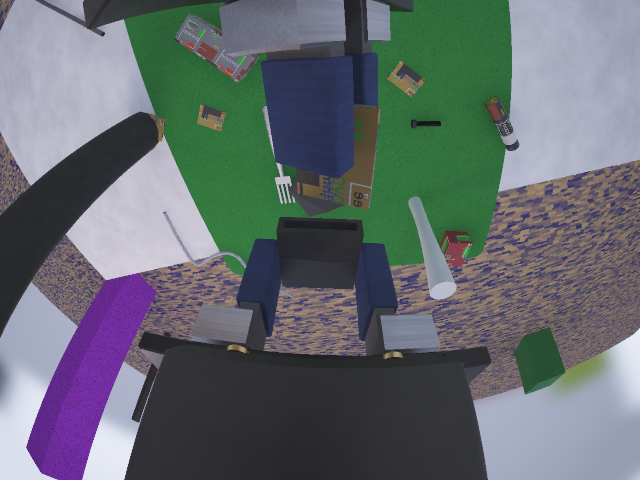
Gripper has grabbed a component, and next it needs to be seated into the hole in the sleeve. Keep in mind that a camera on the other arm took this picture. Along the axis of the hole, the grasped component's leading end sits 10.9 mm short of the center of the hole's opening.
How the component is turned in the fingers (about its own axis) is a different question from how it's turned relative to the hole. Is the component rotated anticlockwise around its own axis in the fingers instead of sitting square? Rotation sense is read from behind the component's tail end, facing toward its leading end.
yes

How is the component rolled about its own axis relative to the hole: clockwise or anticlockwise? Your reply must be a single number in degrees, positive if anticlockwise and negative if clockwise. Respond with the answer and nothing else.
-21

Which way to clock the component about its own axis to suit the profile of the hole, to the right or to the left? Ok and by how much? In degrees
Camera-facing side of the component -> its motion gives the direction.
right, 21 degrees

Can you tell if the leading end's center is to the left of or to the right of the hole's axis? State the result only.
right

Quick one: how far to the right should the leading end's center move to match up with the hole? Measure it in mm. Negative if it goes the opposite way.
-3.6

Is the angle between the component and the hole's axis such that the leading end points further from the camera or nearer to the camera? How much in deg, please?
further, 1 degree

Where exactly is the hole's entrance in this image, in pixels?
(320, 225)

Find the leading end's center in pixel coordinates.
(332, 200)

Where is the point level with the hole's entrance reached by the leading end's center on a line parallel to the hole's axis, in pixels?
(330, 225)
